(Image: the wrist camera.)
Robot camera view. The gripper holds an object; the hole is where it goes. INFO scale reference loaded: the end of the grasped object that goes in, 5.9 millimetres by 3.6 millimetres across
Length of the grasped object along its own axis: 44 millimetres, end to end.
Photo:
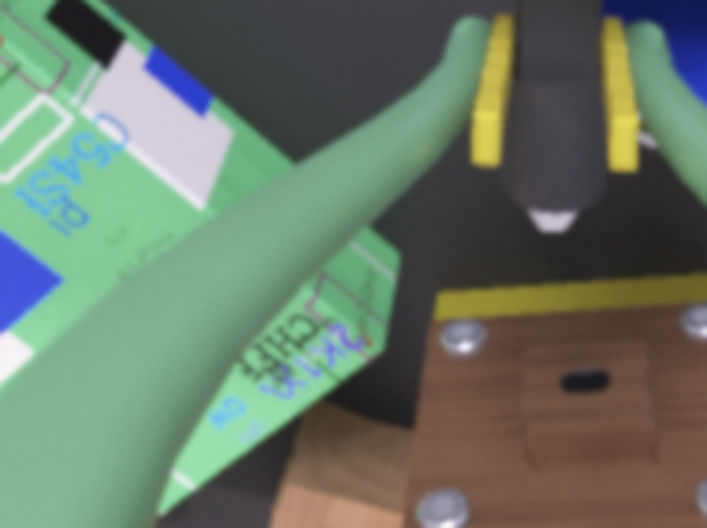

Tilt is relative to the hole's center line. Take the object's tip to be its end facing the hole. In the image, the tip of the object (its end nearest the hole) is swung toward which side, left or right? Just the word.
left
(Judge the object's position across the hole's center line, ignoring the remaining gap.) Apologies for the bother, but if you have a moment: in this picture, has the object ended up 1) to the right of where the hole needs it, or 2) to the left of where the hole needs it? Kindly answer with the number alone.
2
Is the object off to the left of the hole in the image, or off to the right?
It's off to the left.
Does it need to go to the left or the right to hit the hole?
right
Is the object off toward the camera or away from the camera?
toward the camera
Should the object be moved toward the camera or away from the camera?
away from the camera
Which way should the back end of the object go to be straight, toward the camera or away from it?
Away from the camera, by 2.4°.
